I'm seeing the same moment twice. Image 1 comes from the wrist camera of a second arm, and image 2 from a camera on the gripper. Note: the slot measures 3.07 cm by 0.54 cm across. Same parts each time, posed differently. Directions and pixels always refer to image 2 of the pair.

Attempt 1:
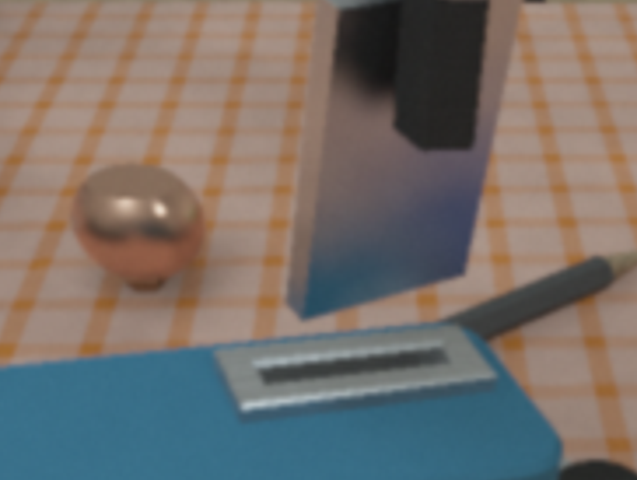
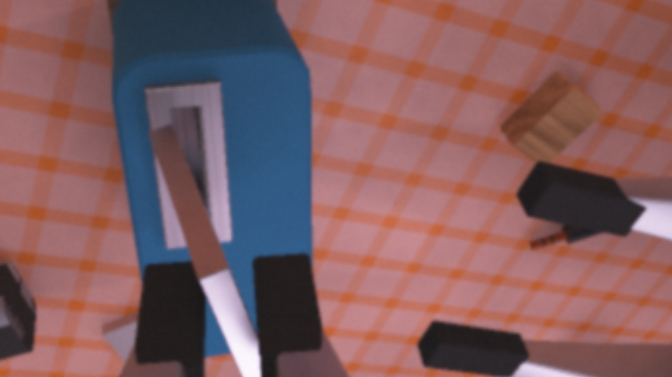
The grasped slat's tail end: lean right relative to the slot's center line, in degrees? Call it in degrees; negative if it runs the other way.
+7
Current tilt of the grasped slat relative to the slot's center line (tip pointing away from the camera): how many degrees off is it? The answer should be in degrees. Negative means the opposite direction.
-1
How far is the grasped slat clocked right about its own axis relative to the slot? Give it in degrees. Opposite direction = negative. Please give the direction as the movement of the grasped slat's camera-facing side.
-14
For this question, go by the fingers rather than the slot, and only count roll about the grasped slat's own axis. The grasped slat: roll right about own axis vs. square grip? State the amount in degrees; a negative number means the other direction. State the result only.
-14
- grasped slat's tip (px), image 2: (184, 186)
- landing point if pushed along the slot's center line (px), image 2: (181, 160)

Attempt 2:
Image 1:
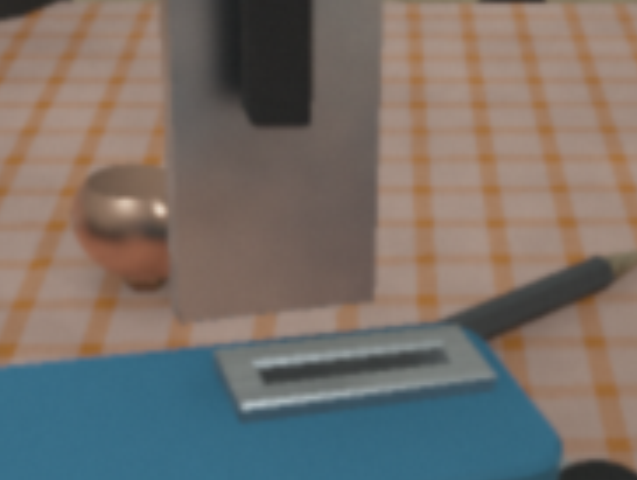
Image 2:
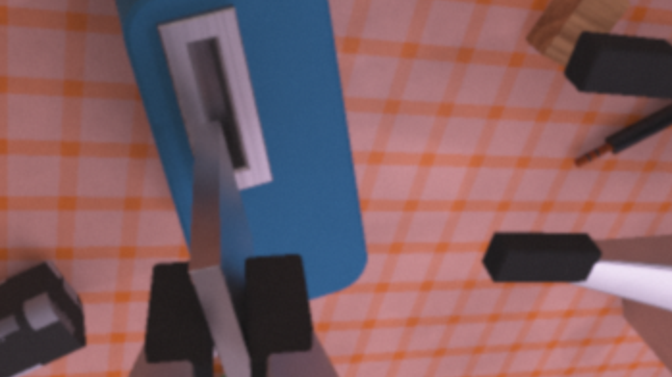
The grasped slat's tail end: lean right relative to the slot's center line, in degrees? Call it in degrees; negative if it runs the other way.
-10
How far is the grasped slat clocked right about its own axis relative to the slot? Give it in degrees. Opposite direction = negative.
-2
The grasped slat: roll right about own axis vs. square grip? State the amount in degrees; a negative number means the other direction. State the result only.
-10
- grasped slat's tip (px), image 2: (225, 184)
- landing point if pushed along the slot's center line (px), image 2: (218, 165)

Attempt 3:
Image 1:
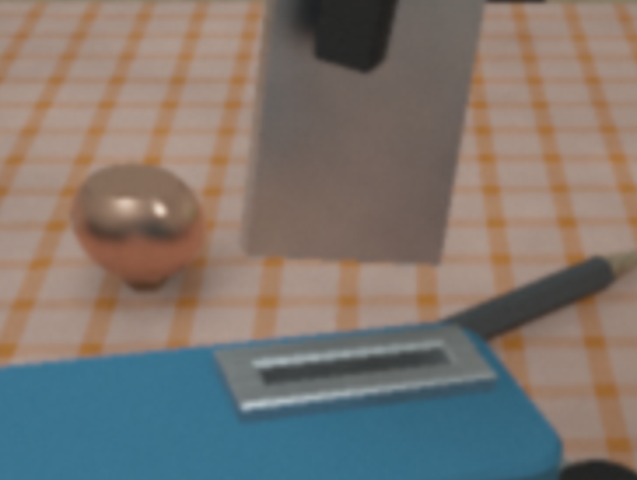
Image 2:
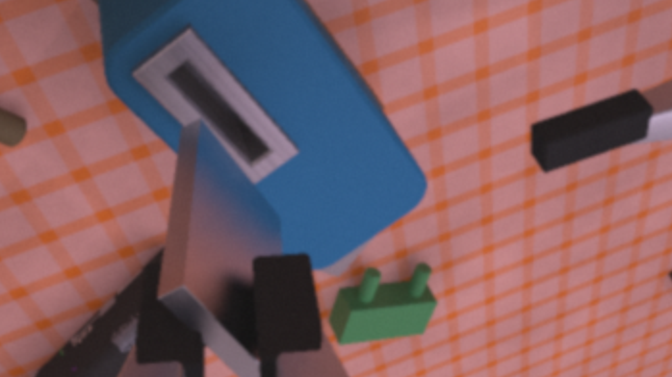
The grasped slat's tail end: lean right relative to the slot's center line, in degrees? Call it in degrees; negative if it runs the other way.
-11
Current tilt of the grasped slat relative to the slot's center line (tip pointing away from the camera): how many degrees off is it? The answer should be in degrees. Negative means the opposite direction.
+2
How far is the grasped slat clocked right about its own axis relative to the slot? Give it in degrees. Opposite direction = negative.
+3
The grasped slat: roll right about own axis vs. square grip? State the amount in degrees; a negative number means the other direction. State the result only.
-30
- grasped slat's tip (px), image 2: (232, 174)
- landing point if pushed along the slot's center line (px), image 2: (220, 132)

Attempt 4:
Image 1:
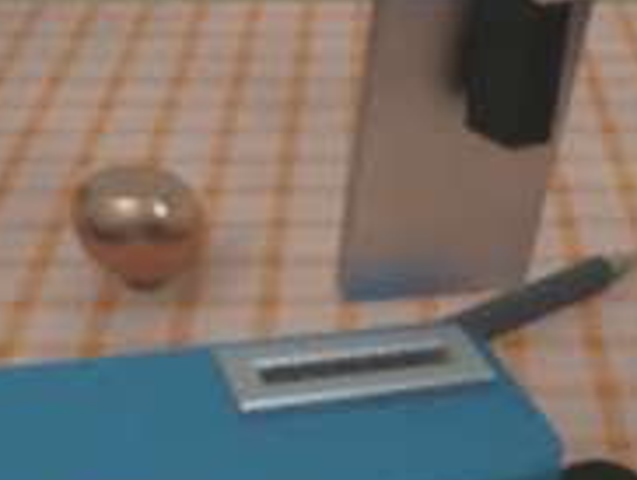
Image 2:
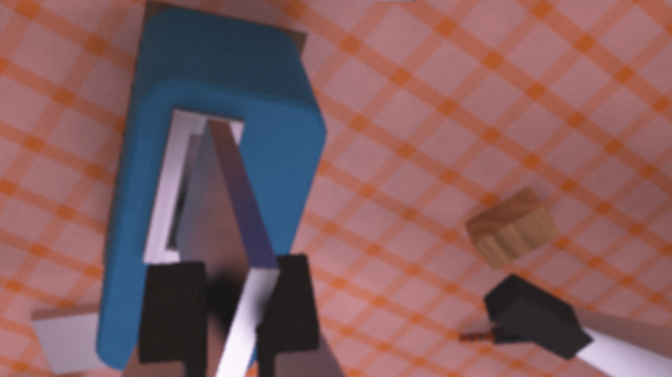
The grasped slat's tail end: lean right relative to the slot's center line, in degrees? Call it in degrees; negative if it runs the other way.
+5
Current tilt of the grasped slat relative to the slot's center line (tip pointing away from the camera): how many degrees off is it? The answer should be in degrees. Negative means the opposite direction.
-1
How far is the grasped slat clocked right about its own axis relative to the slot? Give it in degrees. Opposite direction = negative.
+1
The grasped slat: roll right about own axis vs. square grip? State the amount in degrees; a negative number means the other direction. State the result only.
+18
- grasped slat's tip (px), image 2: (201, 182)
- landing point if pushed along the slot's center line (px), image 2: (199, 155)
